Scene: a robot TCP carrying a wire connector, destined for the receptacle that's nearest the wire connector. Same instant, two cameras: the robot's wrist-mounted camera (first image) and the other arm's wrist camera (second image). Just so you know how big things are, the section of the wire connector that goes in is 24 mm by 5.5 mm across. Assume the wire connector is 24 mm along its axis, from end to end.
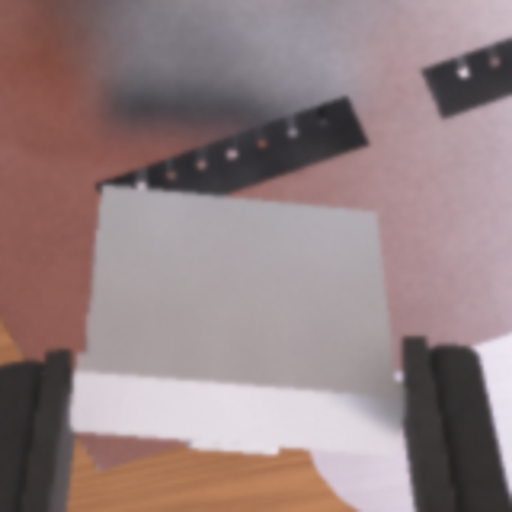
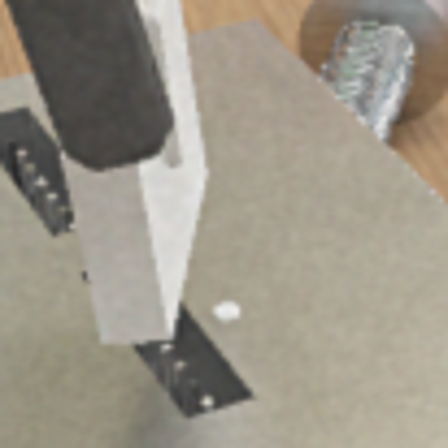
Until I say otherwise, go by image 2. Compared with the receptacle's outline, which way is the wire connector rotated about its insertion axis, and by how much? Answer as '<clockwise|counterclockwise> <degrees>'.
clockwise 30

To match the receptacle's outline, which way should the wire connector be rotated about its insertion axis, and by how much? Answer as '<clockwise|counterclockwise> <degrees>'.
counterclockwise 30

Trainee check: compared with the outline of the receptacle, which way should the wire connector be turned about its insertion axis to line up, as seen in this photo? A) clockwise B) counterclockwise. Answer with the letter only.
B

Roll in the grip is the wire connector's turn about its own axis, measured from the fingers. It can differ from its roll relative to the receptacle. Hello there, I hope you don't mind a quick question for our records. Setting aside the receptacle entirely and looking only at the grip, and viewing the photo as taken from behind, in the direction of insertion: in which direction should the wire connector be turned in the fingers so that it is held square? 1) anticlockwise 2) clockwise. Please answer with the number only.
1

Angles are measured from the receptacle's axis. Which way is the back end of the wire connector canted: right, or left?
It's canted left.

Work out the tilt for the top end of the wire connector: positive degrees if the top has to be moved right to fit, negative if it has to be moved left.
+2°

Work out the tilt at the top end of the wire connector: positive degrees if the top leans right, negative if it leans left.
-2°
